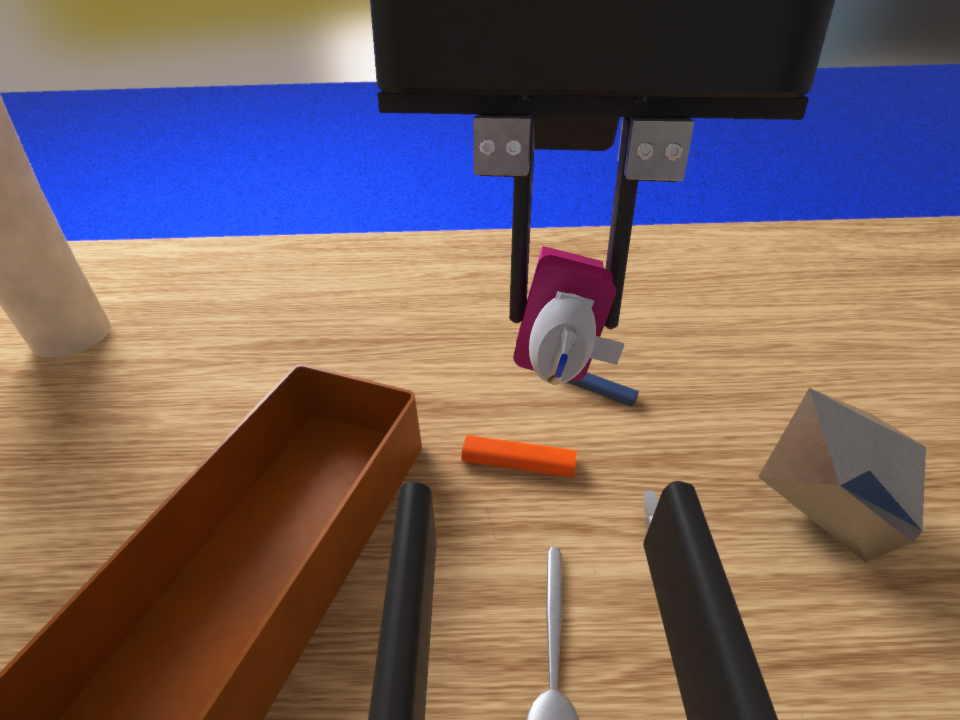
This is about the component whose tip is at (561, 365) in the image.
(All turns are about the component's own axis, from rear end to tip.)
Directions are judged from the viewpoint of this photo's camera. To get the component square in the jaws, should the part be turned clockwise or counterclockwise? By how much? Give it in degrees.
12° counterclockwise
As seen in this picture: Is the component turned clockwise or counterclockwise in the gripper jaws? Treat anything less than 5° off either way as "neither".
Clockwise
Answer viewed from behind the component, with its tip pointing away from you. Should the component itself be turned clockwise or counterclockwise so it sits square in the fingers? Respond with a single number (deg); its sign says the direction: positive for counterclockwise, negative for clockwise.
-12
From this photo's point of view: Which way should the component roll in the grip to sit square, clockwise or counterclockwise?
Counterclockwise
